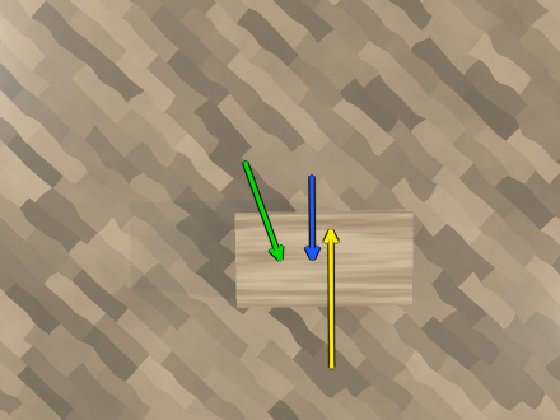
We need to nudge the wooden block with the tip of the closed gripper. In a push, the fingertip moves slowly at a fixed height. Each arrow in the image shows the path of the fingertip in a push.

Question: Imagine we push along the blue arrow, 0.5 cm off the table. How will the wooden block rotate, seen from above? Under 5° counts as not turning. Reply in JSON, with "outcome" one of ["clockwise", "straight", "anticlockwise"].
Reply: {"outcome": "straight"}
